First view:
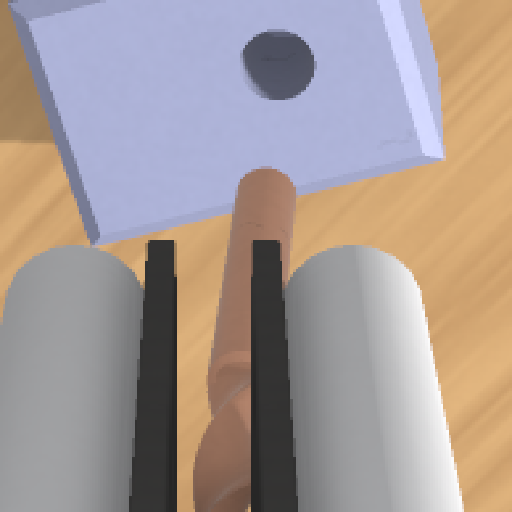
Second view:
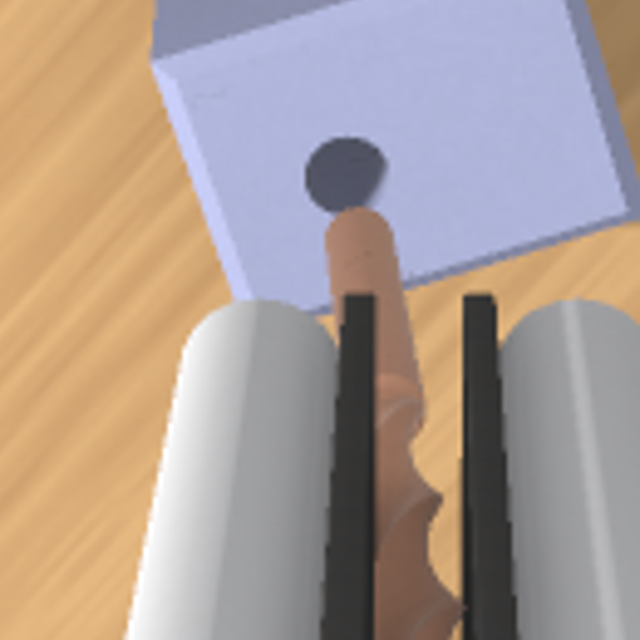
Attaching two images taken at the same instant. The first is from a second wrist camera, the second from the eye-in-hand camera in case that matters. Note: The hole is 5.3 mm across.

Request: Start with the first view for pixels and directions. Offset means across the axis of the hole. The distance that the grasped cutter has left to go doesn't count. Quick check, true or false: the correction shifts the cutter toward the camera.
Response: True

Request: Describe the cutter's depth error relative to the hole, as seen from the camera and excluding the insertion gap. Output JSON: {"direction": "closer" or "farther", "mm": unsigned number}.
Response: {"direction": "farther", "mm": 2.7}

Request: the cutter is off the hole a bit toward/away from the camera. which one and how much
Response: away, 2.7 mm

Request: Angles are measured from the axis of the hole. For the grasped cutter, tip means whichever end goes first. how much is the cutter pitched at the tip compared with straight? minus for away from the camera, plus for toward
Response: +2°
